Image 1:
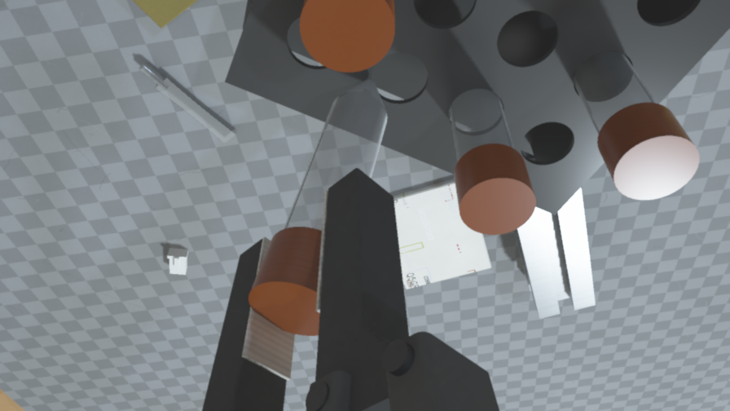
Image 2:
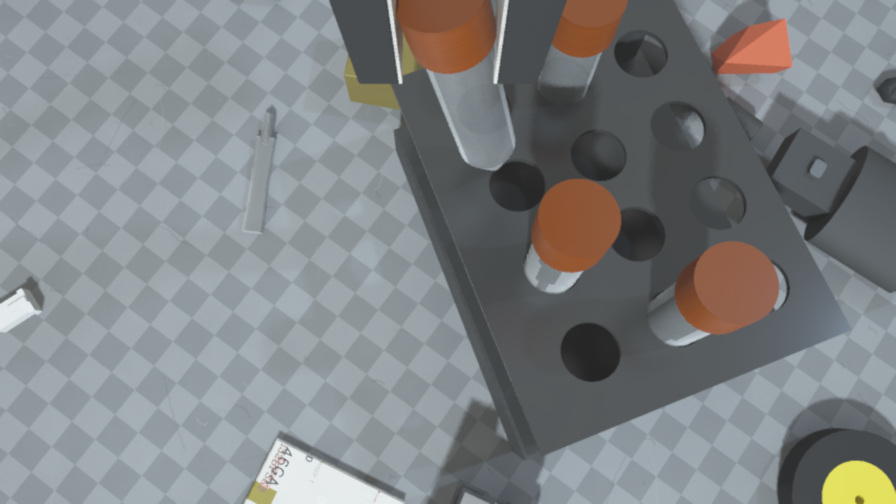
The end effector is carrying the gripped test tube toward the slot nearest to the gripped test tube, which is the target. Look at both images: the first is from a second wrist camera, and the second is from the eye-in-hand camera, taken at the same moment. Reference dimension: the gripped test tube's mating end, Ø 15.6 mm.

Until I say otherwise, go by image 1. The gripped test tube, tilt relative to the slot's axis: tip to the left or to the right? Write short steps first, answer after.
Tip at (369, 85)
50 mm back along its center line: (327, 210)
If it were straight, that would be at (365, 197)
The difference has a component of 39.3 px to the left
At about 4.38 px/mm, that's 39.3 / 4.38 = 9.0 mm
Its tail end leans asin(9.0 / 50) = 10° that way, so its tip points to the right
Answer: Right
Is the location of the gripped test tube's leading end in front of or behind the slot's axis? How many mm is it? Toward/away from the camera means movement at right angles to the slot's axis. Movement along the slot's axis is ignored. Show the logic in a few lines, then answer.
Image 1: tip at (369, 85), slot at (399, 79)
Image 2: tip at (493, 164), slot at (517, 184)
Let g be the gap along the axis, d the offset away from image 1's camera, and s the offset to the right in image 1
s ≈ -8.8 mm
In image 1 it looks 1.2 mm out along the axis: 0.49 g + 0.87 d + 0.05 s = 1.2
In image 2 it looks 4.1 mm out along the axis: 0.37 g - 0.83 d - 0.42 s = 4.1
Solving: g = 2.4 mm, d = 0.6 mm
Answer: Behind, 0.6 mm
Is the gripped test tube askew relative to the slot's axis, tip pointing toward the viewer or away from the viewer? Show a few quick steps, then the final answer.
Tip at (369, 85)
50 mm back along its center line: (327, 210)
If it were straight, that would be at (365, 197)
The difference has a component of 15.2 px away from the viewer
At about 3.32 px/mm, that's 15.2 / 3.32 = 4.6 mm
Its tail end leans asin(4.6 / 50) = 5° that way, so its tip points toward the viewer
Answer: Toward
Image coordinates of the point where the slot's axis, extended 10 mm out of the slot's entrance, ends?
(400, 97)
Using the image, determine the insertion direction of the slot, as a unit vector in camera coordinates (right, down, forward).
[0.02, -0.66, 0.75]
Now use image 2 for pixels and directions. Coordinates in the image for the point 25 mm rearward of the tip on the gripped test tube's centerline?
(480, 123)
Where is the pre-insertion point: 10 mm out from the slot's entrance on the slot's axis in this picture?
(520, 172)
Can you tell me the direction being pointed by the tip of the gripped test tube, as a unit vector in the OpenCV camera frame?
[0.20, 0.31, 0.93]
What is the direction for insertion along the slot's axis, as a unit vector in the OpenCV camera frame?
[0.00, 0.27, 0.96]
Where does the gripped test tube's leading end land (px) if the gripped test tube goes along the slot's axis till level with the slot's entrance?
(493, 167)
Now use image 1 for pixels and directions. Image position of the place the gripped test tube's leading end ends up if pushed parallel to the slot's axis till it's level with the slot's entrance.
(369, 81)
